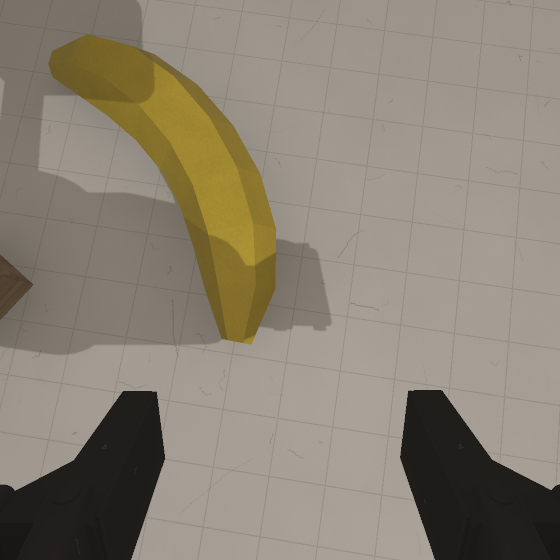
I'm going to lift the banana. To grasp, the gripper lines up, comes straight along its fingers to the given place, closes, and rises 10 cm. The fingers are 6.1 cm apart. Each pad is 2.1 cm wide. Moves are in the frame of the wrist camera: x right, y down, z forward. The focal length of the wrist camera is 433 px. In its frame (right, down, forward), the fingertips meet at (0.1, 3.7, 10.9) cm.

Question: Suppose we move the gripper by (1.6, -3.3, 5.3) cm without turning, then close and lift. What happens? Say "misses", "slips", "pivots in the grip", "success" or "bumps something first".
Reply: bumps something first

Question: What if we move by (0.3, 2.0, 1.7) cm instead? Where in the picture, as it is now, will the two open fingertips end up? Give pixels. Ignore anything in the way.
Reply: (188, 474) and (398, 474)

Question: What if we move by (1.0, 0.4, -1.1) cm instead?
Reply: (190, 459) and (460, 459)

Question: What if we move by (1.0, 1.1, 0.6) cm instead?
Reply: (204, 460) and (434, 460)
